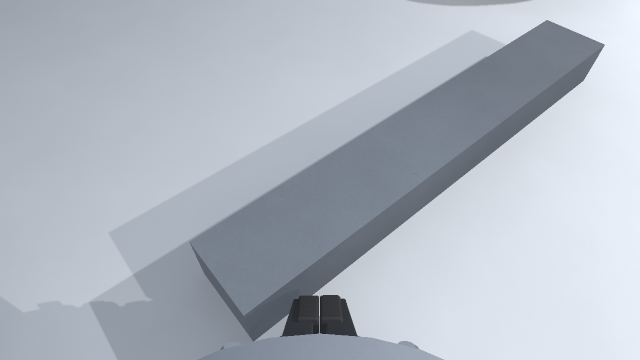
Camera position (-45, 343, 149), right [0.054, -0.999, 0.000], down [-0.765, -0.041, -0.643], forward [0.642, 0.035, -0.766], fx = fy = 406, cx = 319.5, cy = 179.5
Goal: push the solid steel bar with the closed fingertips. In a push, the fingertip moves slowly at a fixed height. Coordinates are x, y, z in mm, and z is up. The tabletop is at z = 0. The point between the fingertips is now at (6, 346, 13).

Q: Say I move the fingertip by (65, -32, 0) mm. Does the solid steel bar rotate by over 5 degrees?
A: Yes

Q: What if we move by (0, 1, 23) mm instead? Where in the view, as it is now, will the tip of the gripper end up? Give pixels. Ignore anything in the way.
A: (316, 291)
